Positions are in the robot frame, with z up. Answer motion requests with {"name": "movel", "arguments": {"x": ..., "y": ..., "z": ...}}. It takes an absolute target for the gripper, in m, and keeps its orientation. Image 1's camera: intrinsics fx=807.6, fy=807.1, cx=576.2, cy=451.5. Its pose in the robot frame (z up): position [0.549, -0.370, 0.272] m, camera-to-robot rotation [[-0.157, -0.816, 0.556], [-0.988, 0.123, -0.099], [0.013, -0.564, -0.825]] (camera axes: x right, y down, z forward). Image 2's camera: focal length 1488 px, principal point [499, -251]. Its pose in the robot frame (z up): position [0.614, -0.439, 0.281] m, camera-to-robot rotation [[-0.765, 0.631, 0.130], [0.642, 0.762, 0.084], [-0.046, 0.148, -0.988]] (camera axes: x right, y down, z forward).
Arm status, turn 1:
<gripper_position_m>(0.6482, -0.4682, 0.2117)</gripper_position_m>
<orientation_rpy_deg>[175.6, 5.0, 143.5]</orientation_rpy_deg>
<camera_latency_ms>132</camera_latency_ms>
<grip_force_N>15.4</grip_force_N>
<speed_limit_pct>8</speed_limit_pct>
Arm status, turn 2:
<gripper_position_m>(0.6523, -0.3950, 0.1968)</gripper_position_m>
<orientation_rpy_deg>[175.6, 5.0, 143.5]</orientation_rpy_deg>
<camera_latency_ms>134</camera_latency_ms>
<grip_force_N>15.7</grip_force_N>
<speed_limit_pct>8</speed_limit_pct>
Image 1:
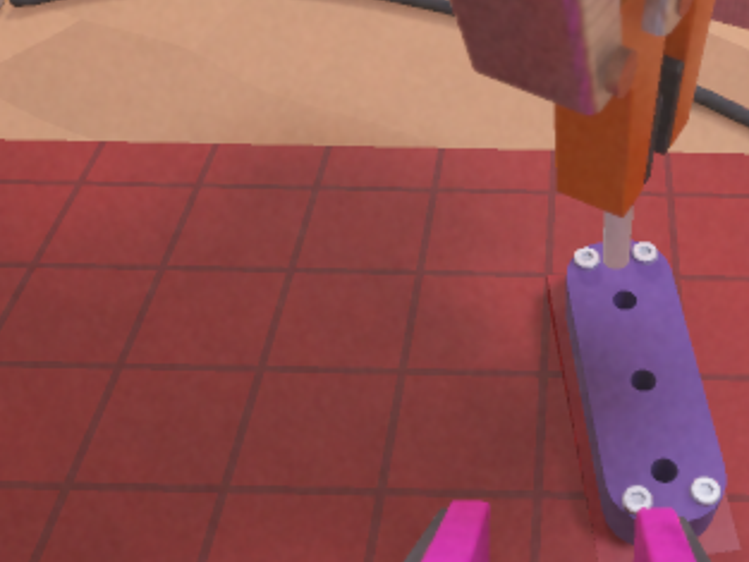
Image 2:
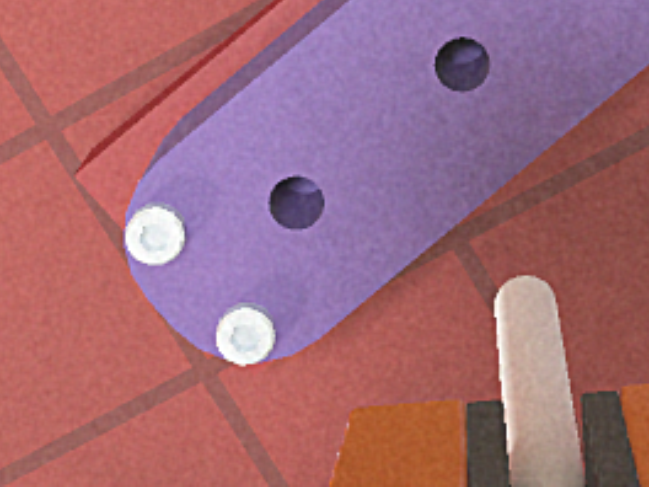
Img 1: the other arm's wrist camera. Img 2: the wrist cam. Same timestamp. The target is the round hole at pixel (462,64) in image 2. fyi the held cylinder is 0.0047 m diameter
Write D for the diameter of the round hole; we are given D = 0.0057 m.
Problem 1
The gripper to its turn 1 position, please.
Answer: {"name": "movel", "arguments": {"x": 0.6482, "y": -0.4682, "z": 0.2117}}

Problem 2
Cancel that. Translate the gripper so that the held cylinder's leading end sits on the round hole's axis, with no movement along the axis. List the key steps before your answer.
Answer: Now at (0.6523, -0.3950, 0.1968)
Move by (-0.0016, -0.0086, -0.0002)
x: 0.6523 - 0.0016 = 0.6507
y: -0.3950 - 0.0086 = -0.4036
z: 0.1968 - 0.0002 = 0.1966
Answer: {"name": "movel", "arguments": {"x": 0.6507, "y": -0.4036, "z": 0.1966}}

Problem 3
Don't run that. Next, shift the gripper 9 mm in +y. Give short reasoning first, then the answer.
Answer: Now at (0.6523, -0.3950, 0.1968)
Move by (0.0000, 0.0090, 0.0000)
x: 0.6523 + 0.0000 = 0.6523
y: -0.3950 + 0.0090 = -0.3860
z: 0.1968 + 0.0000 = 0.1968
Answer: {"name": "movel", "arguments": {"x": 0.6523, "y": -0.3860, "z": 0.1968}}
